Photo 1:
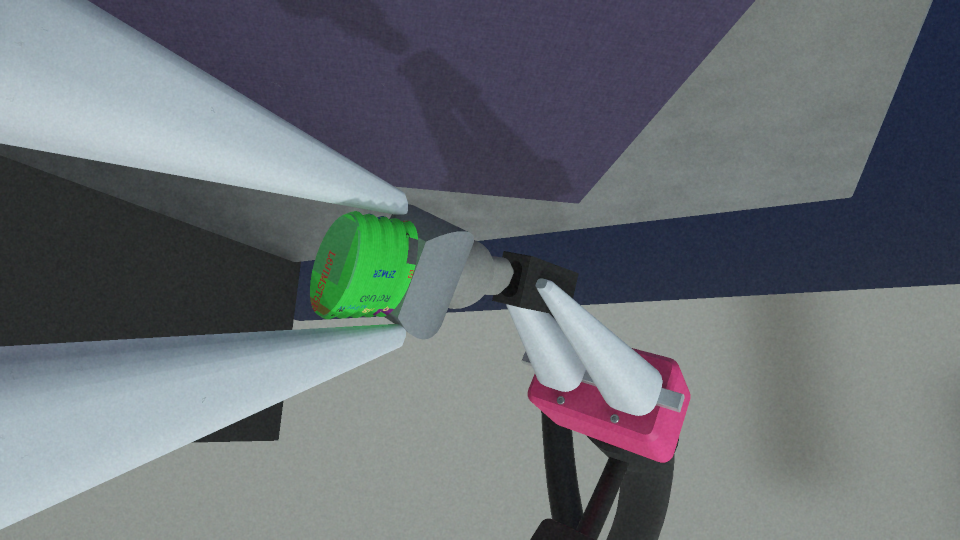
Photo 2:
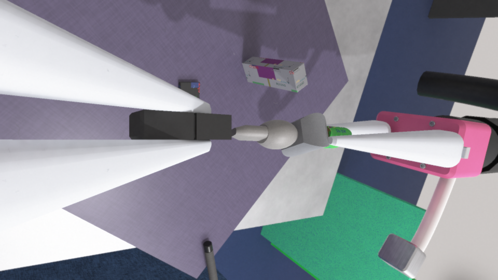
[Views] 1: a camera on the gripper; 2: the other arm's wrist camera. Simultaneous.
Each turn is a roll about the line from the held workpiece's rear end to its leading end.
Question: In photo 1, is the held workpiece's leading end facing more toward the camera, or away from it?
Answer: Away
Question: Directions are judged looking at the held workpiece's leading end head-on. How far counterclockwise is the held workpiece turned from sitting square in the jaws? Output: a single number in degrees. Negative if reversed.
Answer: 24
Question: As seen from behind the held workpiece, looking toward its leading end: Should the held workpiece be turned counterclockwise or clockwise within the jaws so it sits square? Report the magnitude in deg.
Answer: Counterclockwise, 24 deg
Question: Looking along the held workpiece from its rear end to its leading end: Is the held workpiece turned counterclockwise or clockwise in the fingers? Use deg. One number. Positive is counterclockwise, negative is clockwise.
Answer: -24
